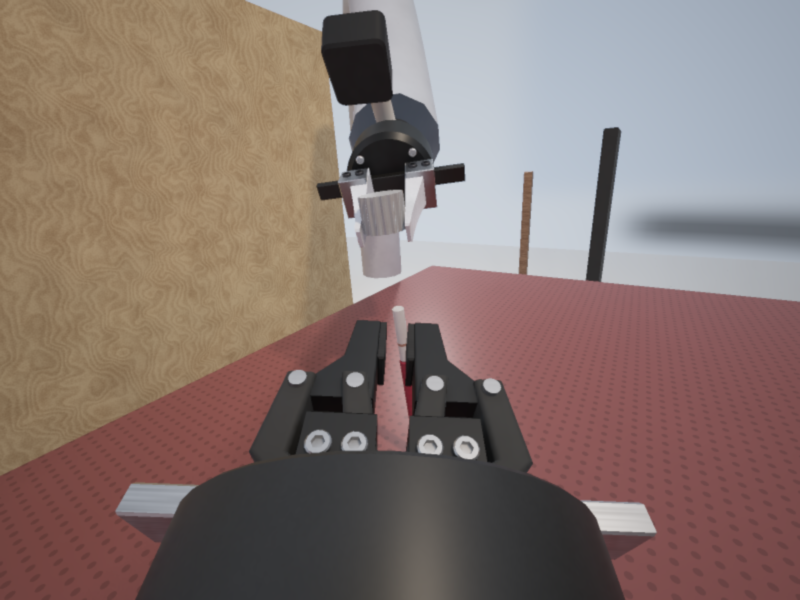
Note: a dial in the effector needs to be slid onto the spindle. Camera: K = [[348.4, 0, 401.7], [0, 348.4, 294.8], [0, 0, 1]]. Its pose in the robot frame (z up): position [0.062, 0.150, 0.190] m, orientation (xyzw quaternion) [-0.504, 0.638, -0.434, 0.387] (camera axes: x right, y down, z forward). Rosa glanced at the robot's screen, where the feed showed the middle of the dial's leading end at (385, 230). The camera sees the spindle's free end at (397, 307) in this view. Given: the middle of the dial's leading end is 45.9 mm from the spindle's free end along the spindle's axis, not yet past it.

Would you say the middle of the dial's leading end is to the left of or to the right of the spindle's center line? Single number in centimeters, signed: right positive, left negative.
0.0
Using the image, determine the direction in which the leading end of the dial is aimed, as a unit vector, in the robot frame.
[0.04, -0.09, -0.99]
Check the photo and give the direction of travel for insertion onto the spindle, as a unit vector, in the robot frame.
[0.04, -0.09, -1.00]
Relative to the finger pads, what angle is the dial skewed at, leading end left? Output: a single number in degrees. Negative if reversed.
0
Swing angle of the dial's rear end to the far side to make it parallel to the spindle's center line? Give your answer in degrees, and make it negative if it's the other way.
0
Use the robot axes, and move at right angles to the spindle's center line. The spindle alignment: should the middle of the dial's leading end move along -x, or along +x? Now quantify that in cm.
0.0 cm
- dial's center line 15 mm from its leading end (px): (381, 202)
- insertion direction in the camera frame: [0.13, 0.92, 0.38]
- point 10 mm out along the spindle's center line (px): (395, 292)
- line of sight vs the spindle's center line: 66 deg
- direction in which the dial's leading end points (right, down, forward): [0.14, 0.92, 0.38]
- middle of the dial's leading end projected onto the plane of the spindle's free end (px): (397, 307)
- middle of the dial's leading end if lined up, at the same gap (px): (385, 230)
